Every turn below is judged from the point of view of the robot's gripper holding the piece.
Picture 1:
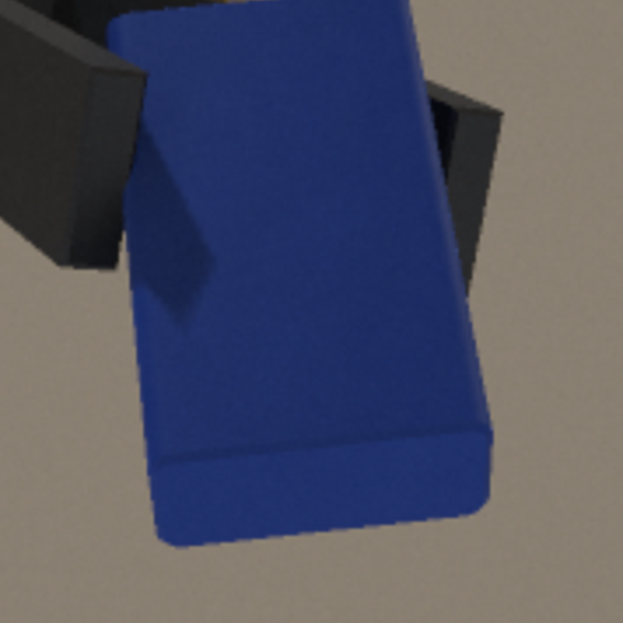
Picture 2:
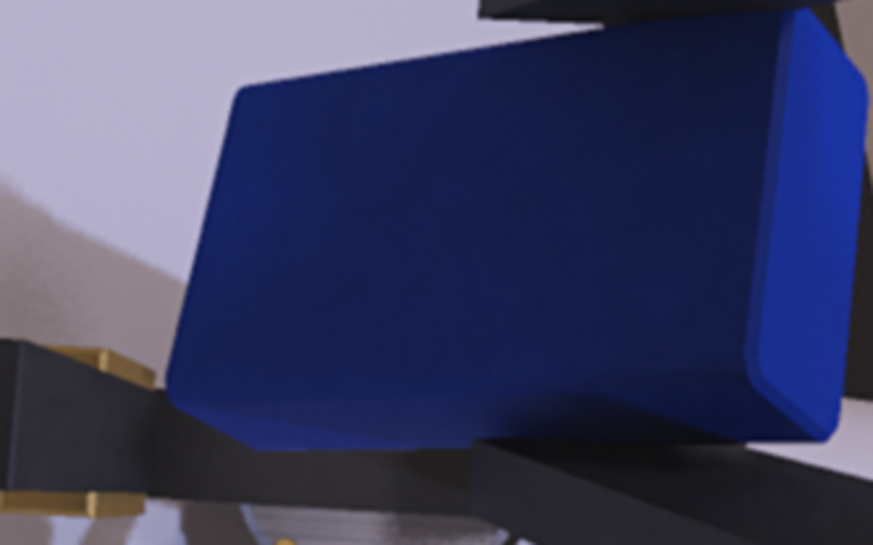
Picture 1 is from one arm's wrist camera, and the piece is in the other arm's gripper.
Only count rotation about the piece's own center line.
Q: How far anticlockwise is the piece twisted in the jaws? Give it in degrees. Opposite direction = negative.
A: -23.8
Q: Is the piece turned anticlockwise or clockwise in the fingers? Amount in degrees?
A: clockwise, 23.8 deg
